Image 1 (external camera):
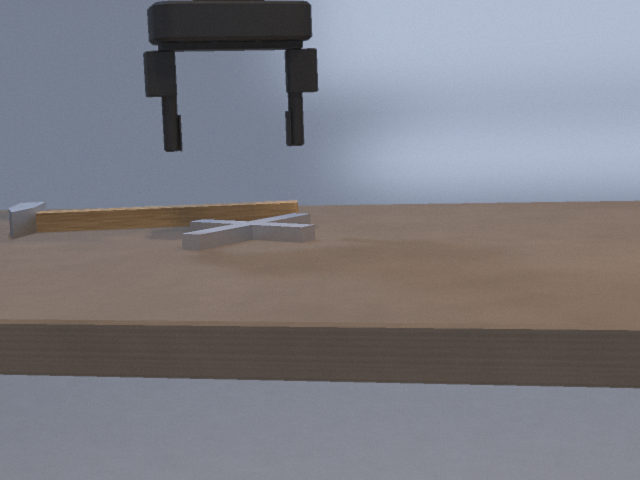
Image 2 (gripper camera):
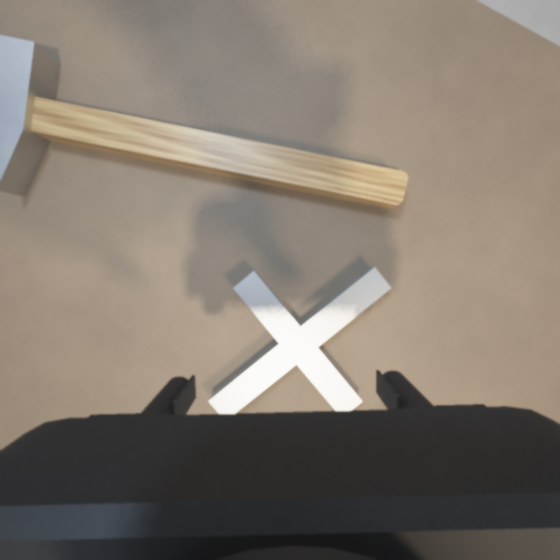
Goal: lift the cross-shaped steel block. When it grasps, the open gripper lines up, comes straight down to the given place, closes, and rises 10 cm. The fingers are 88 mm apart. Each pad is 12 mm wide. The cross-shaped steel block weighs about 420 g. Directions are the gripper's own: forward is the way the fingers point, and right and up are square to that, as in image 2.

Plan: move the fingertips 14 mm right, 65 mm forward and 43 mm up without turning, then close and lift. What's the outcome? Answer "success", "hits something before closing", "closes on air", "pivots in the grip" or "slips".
hits something before closing

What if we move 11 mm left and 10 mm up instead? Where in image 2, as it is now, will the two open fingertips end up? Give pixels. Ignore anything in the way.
(172, 365) and (353, 360)

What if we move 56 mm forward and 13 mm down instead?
(219, 370) and (351, 367)

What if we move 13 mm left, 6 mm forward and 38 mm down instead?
(177, 453) and (347, 449)

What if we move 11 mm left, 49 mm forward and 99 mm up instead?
(191, 197) and (334, 193)

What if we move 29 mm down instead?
(198, 442) and (376, 438)

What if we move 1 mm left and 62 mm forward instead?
(218, 348) and (347, 345)

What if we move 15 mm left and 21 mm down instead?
(167, 427) and (345, 422)

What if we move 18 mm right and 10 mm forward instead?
(235, 377) and (404, 372)
